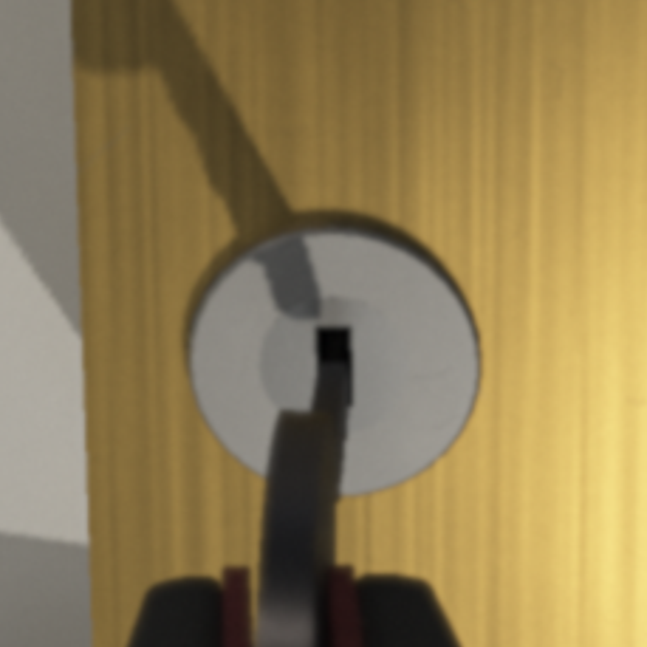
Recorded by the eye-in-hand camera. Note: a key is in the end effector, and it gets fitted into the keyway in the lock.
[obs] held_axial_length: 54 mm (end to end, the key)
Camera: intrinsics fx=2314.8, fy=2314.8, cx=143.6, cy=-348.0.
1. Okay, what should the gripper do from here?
Swing the key's back end 4° right and 8° to the far side, pivoting on its tip. Shift the key 1 mm to the far side. Then push it straight in.
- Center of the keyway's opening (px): [334, 366]
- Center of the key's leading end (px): [334, 389]
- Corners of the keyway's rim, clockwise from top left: [315, 325], [352, 325], [352, 407], [316, 406]
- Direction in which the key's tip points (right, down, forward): [0.14, -0.07, 0.99]
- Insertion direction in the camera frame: [0.07, -0.20, 0.98]
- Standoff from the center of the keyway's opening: 6 mm
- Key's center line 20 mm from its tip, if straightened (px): [337, 528]
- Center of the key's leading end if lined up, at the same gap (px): [334, 401]
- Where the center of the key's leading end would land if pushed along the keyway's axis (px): [334, 354]
